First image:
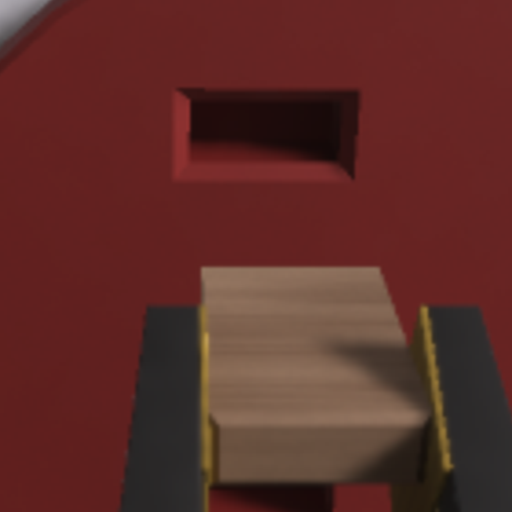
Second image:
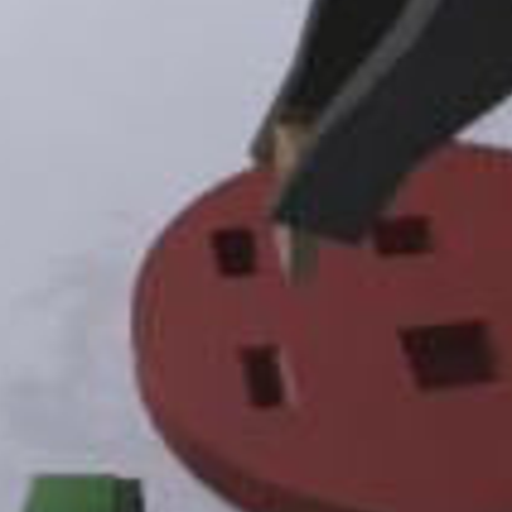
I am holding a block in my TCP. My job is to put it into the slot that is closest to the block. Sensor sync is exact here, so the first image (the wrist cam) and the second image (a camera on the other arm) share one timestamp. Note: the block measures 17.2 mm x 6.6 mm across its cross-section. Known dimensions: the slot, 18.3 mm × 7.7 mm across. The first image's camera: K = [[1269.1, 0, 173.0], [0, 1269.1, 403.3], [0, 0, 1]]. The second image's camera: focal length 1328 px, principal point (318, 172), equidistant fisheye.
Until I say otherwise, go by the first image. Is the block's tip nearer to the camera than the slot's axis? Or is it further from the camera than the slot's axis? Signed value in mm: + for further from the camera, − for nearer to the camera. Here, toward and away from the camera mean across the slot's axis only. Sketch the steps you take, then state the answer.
The first image: leading end at (287, 295), slot at (265, 135)
The second image: leading end at (295, 260), slot at (267, 375)
Let g be the gap along the axis, d the offset away from the first image's camera, and s the offset to the right in the first image
s ≈ -1.2 mm
In the first image it looks 15.6 mm out along the axis: 0.29 g + 0.96 d + 0.01 s = 15.6
In the second image it looks 25.4 mm out along the axis: 0.74 g + 0.27 d + 0.62 s = 25.4
Solving: g = 33.0 mm, d = 6.3 mm
Final answer: 6.3

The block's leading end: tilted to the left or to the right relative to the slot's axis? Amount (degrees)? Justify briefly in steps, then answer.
Leading end at (287, 295)
30 mm back along its center line: (318, 448)
If it were straight, that would be at (318, 448)
The difference has a component of 0.0 px to the right
At about 12.85 px/mm, that's 0.0 / 12.85 = 0.0 mm
Its back end leans asin(0.0 / 30) = 0° that way
Final answer: 0°
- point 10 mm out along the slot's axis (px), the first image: (271, 161)
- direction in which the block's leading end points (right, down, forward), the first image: [0.00, -0.47, 0.88]
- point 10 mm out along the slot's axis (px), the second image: (267, 343)
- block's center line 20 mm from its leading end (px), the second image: (297, 185)
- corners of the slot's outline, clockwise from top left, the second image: (245, 352), (276, 348), (290, 400), (257, 404)
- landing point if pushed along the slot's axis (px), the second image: (293, 372)
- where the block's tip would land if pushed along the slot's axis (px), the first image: (266, 186)
